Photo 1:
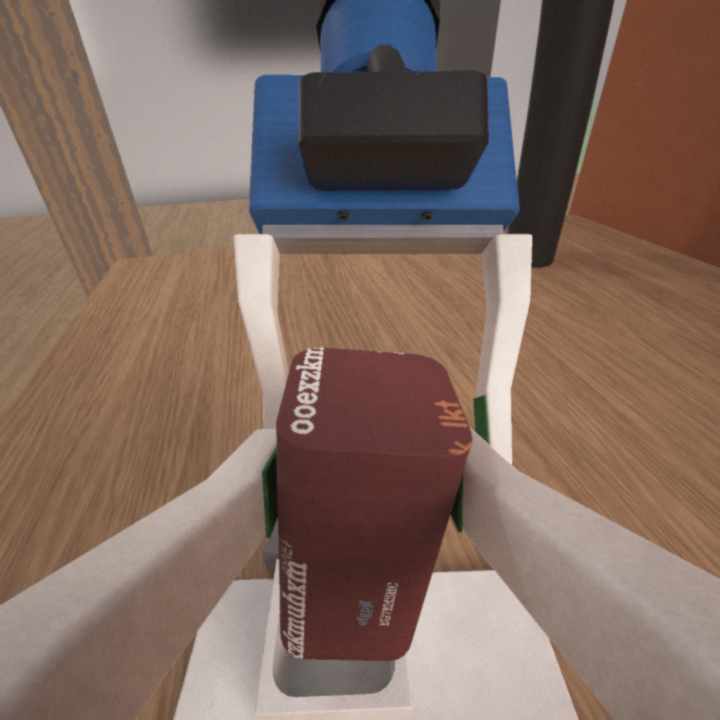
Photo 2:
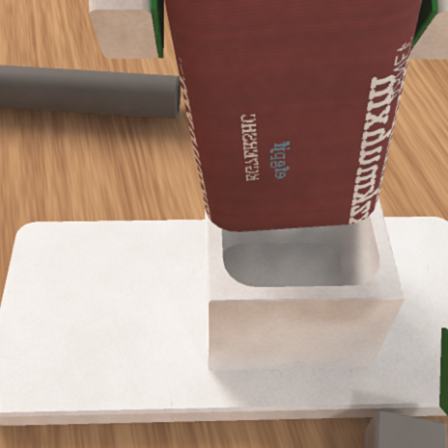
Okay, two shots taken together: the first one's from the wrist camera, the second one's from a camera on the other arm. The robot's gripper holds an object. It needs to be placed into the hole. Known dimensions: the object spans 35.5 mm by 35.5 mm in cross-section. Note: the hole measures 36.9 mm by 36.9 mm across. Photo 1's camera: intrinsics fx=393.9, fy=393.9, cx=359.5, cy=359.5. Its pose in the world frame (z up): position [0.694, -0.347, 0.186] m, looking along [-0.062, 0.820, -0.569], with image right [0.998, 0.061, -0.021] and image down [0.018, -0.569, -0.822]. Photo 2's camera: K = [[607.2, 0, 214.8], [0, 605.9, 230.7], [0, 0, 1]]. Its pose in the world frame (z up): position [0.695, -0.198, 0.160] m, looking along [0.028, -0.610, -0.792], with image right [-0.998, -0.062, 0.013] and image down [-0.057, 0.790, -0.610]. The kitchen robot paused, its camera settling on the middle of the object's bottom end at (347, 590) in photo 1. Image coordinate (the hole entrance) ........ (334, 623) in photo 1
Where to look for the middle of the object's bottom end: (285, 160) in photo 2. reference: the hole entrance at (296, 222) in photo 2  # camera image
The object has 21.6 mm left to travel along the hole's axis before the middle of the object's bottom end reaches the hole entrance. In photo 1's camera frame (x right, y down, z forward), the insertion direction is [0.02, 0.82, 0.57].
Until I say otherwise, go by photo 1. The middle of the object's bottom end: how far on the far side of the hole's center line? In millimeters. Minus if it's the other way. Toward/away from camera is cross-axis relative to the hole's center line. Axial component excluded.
-1

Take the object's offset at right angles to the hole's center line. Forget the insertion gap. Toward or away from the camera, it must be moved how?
Away from the camera

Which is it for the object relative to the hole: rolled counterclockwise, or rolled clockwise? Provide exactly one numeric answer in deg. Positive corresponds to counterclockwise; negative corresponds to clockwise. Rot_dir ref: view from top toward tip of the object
-1

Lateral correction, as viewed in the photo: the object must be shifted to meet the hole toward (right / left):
Left

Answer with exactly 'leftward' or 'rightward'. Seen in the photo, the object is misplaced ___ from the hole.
rightward

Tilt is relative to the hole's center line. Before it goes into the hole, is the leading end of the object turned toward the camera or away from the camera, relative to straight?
toward

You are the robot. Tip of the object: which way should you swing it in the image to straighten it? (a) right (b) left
a

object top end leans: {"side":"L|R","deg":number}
{"side":"R","deg":7}
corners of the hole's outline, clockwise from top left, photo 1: (284, 568), (387, 564), (398, 692), (268, 698)
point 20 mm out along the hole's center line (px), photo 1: (331, 593)
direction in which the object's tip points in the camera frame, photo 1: [-0.09, 0.87, 0.49]
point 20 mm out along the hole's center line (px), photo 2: (307, 165)
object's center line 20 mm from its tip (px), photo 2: (285, 93)
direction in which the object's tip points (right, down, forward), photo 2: [0.10, 0.54, 0.84]
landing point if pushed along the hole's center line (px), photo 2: (276, 222)
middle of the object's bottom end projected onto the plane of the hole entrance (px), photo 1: (350, 623)
